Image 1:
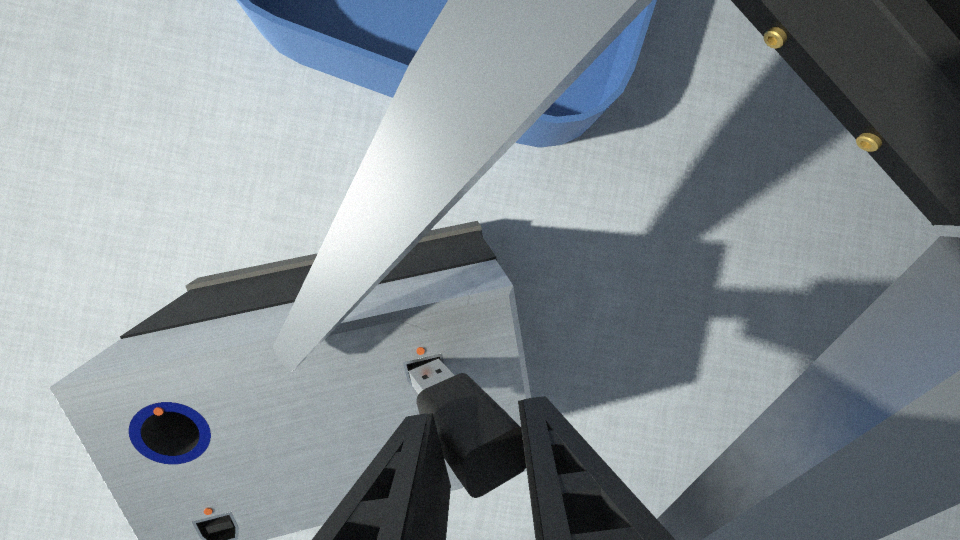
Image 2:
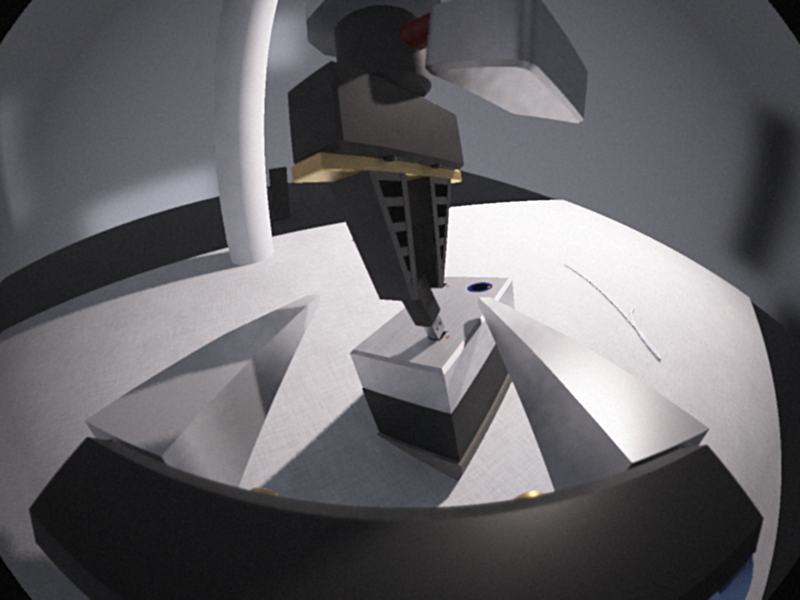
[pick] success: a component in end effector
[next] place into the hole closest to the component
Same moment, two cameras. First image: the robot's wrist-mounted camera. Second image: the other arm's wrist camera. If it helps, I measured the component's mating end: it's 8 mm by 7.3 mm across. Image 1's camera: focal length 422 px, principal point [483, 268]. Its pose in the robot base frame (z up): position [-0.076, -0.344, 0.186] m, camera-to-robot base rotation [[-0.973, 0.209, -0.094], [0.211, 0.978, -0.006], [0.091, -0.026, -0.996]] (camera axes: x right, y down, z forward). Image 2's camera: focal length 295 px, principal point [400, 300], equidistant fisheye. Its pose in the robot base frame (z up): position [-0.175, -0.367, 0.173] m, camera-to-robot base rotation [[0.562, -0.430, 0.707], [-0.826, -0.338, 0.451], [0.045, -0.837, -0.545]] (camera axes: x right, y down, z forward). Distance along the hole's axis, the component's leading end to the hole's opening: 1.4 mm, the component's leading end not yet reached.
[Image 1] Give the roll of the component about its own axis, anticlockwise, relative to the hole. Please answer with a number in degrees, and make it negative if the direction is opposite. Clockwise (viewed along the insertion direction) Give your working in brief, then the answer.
Across its tip, its midline runs from [411, 383] to [441, 370]
Matched to the hole, that would run from [411, 383] to [441, 370]
So it's rolled about 0°
So: 0
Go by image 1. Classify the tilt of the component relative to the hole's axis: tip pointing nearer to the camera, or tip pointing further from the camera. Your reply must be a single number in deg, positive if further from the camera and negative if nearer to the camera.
3
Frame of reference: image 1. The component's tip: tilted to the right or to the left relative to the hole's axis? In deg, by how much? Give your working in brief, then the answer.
Tip at [426, 376]
30 mm back along its center line: [483, 445]
If it were straight, that would be at [430, 464]
The difference has a component of 53.6 px to the right
At about 5.39 px/mm, that's 53.6 / 5.39 = 9.9 mm
Its tail end leans asin(9.9 / 30) = 19° that way, so its tip points to the left
So: 19° left
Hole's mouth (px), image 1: [426, 373]
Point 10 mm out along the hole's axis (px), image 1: [427, 396]
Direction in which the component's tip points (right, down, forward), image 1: [-0.47, -0.21, 0.86]
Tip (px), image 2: [436, 332]
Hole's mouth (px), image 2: [436, 335]
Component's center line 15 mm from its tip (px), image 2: [425, 313]
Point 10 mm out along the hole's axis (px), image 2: [433, 318]
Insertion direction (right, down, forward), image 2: [0.22, 0.90, 0.37]
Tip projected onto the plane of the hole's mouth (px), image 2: [436, 335]
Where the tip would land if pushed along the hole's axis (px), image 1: [426, 373]
